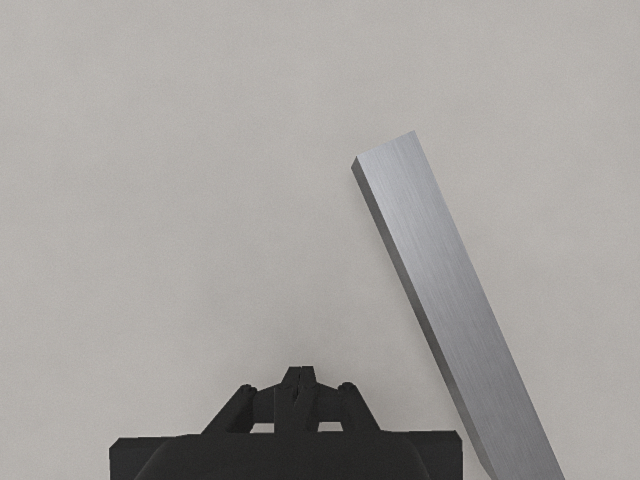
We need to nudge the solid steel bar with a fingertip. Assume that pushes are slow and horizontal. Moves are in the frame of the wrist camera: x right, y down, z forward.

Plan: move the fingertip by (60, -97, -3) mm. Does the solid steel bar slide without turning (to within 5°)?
No.

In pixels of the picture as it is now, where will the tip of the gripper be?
(428, 170)

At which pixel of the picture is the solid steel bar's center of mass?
(450, 314)

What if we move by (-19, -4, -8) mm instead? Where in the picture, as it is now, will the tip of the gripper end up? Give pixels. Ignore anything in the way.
(259, 373)

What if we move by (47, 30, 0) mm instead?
(399, 439)

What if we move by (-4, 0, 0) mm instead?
(292, 376)

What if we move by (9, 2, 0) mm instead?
(319, 379)
